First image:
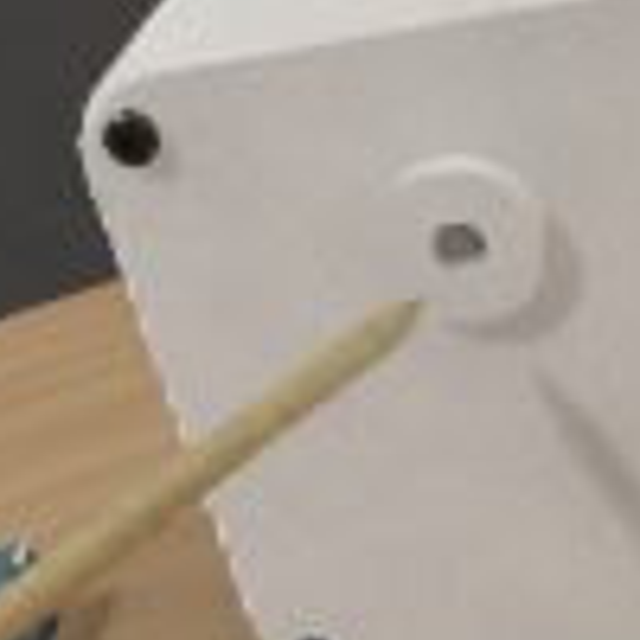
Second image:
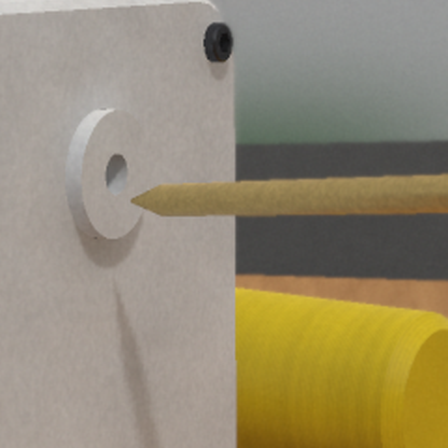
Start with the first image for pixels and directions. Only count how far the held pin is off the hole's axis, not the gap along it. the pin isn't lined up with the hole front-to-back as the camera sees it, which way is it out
back, away from the camera

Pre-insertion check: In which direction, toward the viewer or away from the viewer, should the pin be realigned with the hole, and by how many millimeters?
Toward the viewer, 3 mm

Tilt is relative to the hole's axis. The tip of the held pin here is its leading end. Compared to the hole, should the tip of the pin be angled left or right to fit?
Left.

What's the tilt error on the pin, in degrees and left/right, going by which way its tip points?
18.7° right

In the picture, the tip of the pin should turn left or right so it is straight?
left

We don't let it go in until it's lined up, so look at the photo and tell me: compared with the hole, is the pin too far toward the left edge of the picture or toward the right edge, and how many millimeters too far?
Toward the left edge, 1 mm

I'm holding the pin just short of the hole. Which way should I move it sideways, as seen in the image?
Right.

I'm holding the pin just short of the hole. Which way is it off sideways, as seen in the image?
Left.
